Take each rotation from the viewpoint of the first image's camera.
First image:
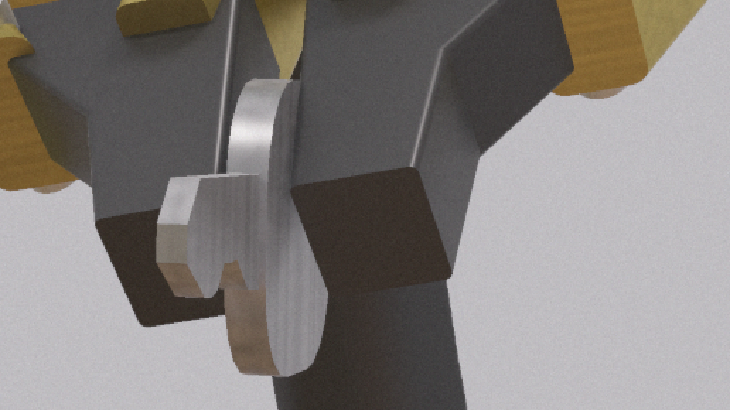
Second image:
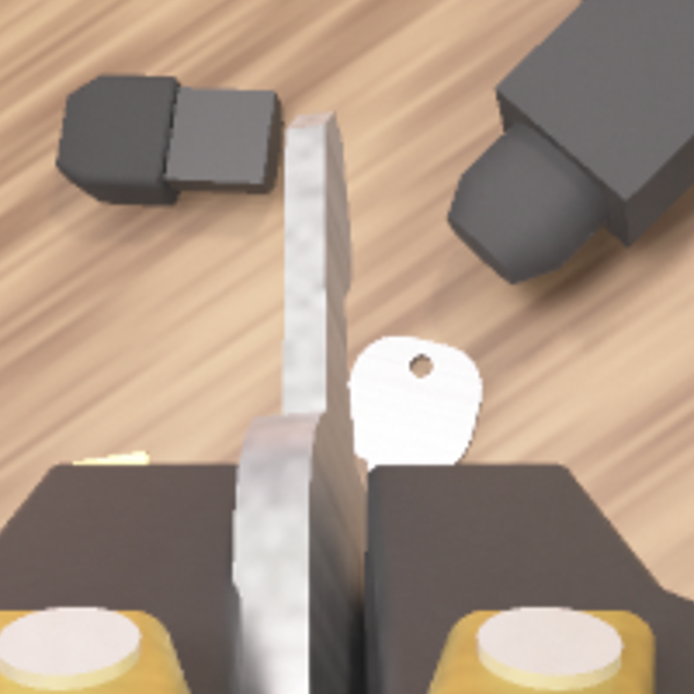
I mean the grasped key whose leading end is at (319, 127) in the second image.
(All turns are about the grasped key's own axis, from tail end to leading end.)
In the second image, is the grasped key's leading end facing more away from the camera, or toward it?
away
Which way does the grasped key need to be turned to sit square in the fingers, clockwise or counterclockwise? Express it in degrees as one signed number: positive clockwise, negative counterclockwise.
-11
